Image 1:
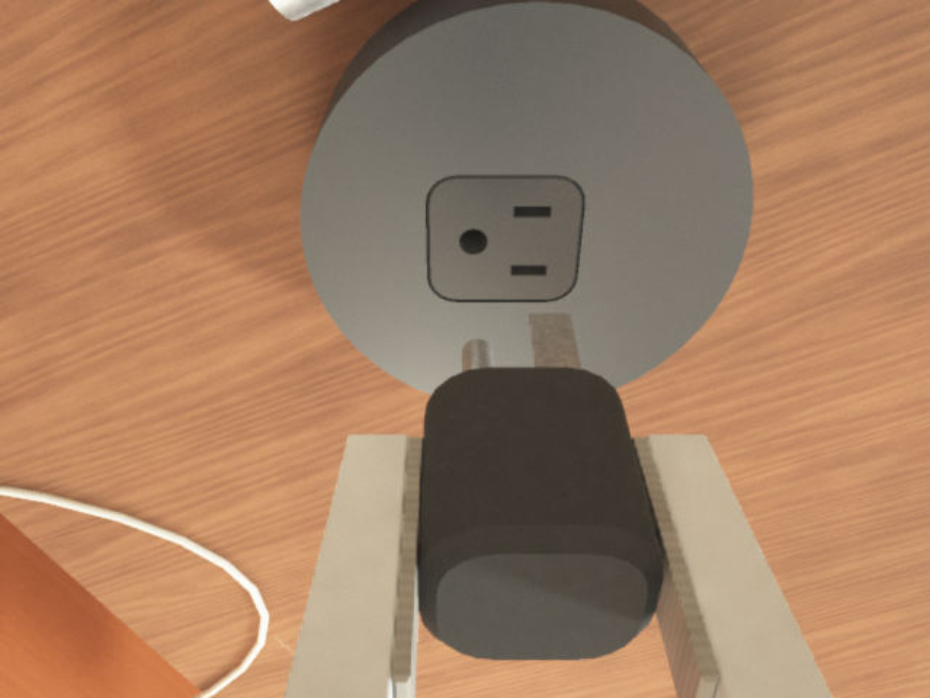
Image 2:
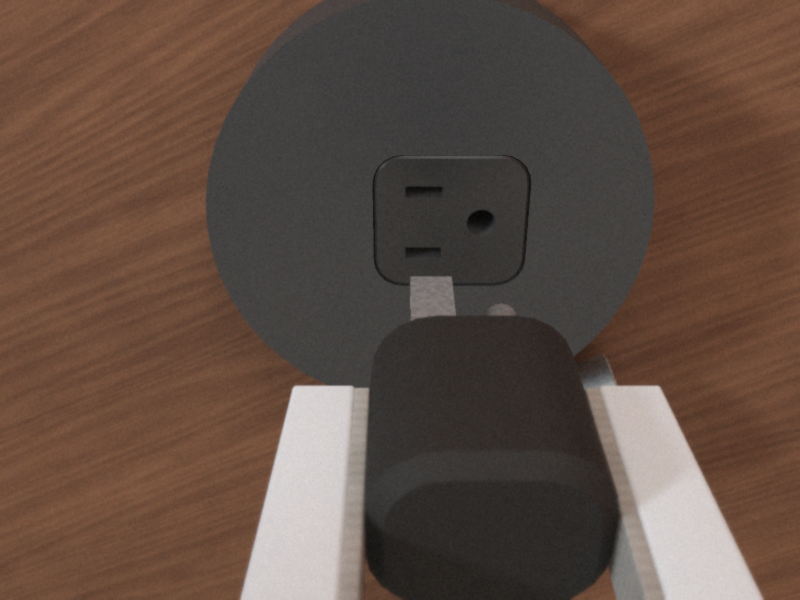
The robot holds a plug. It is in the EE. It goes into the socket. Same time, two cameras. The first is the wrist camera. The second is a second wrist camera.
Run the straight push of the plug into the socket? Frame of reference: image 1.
Yes. It's lined up and straight, so push it straight in.
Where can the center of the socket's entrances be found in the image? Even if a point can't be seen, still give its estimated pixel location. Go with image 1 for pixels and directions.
(503, 241)
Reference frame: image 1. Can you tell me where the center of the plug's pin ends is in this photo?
(514, 349)
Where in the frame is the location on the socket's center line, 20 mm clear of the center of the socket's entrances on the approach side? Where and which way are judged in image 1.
(509, 297)
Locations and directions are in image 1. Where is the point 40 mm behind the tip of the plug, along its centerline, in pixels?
(533, 544)
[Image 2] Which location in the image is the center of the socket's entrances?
(450, 223)
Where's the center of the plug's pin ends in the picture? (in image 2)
(462, 315)
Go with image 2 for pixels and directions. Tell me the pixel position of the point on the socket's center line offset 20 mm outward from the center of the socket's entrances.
(456, 270)
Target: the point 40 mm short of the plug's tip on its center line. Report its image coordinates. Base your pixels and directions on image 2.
(484, 488)
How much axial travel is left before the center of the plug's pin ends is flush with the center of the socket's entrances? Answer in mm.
35.2 mm
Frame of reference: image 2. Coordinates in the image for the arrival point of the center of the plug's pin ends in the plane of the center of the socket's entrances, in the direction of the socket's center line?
(451, 223)
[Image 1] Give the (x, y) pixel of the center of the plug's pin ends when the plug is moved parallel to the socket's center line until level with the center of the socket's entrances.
(503, 242)
